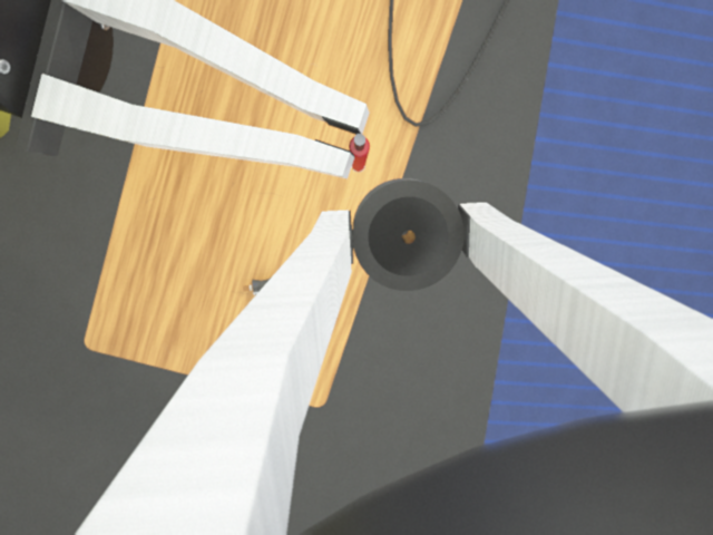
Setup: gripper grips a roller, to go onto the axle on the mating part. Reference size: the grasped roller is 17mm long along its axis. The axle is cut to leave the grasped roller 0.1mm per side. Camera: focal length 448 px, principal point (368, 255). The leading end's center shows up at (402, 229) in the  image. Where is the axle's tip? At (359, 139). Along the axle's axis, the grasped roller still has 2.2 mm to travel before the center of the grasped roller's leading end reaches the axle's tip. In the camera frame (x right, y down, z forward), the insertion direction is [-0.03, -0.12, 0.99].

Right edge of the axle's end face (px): (365, 139)
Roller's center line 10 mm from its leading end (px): (406, 233)
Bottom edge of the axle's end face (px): (359, 145)
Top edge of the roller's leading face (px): (403, 178)
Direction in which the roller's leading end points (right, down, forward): [-0.03, -0.21, 0.98]
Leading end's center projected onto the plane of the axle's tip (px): (402, 228)
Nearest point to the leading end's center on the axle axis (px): (359, 138)
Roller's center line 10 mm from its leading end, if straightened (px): (405, 231)
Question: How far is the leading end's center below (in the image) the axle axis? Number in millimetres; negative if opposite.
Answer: 32.0
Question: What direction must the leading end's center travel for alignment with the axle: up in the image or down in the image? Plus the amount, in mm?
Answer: 32.0 mm up
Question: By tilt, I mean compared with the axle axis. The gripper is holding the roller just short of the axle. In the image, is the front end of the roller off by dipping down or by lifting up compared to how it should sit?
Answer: up
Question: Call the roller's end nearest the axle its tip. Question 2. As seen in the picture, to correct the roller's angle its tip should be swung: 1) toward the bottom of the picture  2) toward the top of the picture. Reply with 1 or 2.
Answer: 1
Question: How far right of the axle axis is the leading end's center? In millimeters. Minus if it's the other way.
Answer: 15.5
